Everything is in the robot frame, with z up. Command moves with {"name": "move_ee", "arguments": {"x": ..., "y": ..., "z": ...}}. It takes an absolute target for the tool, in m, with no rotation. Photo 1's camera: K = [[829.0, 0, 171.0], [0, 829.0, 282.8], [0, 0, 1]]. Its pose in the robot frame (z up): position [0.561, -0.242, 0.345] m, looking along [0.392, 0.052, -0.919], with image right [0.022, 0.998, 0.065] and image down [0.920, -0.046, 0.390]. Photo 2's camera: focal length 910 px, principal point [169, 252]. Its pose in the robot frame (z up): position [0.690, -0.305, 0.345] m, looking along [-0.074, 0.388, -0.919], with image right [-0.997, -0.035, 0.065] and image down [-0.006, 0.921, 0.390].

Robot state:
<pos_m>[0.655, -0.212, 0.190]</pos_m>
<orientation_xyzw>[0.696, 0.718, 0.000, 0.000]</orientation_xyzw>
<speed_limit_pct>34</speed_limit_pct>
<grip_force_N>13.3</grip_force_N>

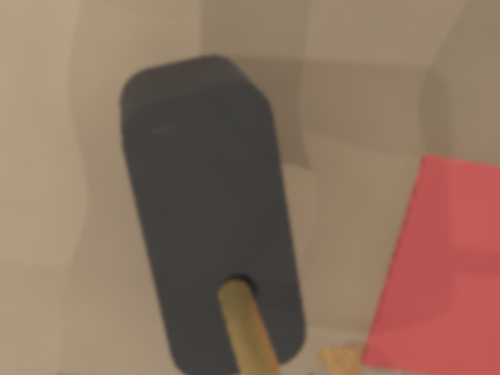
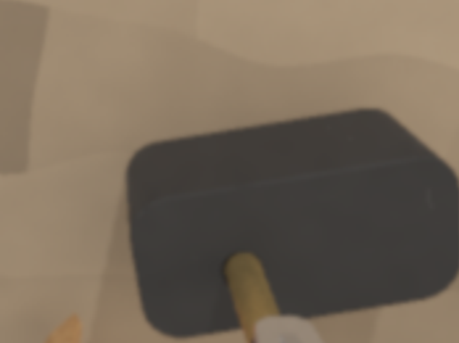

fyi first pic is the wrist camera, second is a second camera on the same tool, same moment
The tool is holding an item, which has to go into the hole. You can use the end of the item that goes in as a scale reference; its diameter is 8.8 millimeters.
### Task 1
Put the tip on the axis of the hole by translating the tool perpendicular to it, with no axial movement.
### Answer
{"name": "move_ee", "arguments": {"x": 0.655, "y": -0.210, "z": 0.190}}
